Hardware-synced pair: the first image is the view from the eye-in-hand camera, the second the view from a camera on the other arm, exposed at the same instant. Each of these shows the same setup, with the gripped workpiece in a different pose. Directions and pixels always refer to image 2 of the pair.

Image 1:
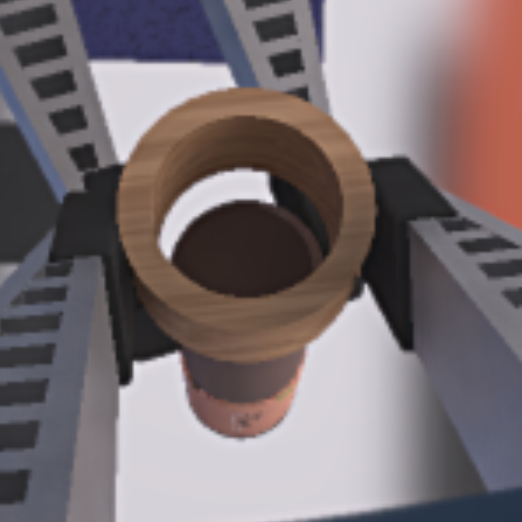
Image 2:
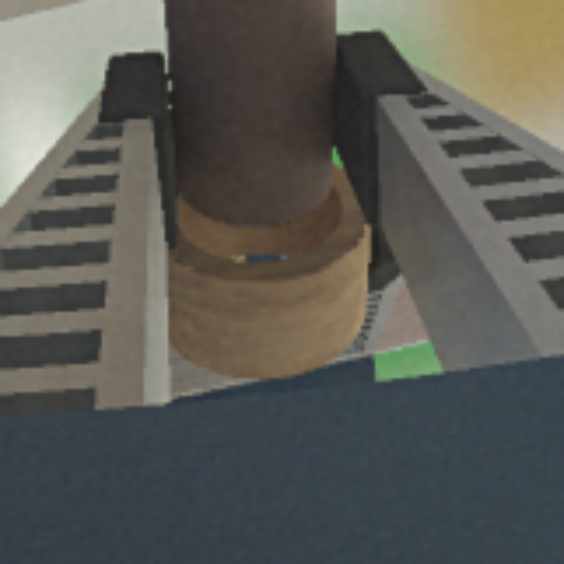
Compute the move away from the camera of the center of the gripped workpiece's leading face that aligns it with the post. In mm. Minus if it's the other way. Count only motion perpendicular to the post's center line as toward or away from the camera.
2
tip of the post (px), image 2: (254, 188)
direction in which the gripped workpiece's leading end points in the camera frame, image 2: [-0.02, -0.86, -0.51]

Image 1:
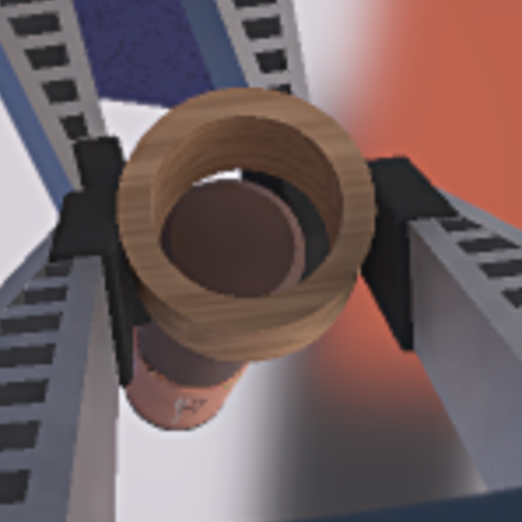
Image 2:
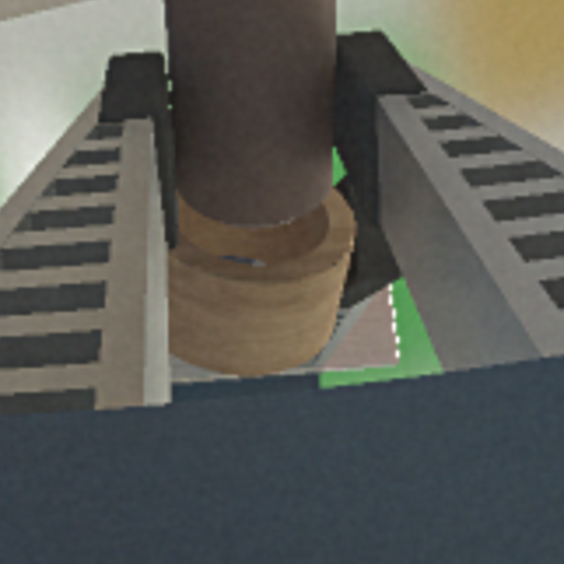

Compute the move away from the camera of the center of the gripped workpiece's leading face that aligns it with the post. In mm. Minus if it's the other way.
-4
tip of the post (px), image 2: (254, 188)
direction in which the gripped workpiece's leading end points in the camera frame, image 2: [0.13, -0.86, -0.50]
